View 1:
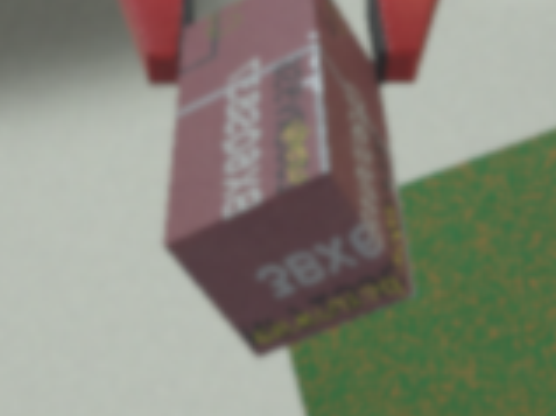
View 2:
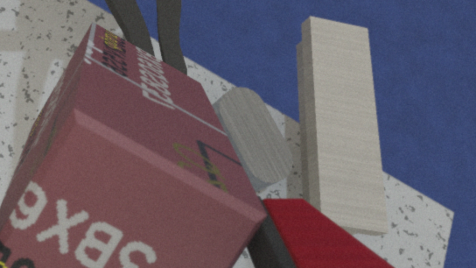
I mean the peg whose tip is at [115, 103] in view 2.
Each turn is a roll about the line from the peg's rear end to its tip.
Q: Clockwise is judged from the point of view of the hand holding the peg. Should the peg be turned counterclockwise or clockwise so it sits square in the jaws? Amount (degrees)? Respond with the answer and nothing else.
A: Counterclockwise, 30.2°
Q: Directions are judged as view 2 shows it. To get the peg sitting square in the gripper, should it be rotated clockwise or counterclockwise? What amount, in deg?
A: Counterclockwise, 30.2°
